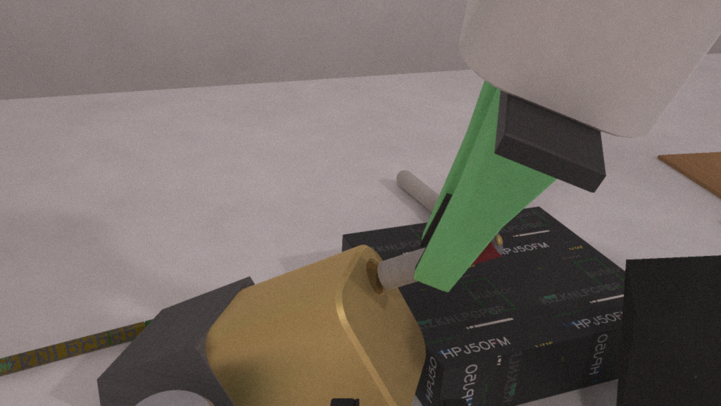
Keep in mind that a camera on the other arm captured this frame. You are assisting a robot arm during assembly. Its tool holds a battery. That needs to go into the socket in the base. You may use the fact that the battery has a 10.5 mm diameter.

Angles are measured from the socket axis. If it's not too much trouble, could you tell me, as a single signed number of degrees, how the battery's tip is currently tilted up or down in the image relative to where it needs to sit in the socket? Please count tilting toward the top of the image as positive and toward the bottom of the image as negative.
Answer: +2°

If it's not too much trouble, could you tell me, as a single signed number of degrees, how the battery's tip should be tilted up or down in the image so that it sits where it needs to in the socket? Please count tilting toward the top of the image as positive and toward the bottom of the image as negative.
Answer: -2°

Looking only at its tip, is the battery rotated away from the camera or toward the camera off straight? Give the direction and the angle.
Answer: Away from the camera, 2°
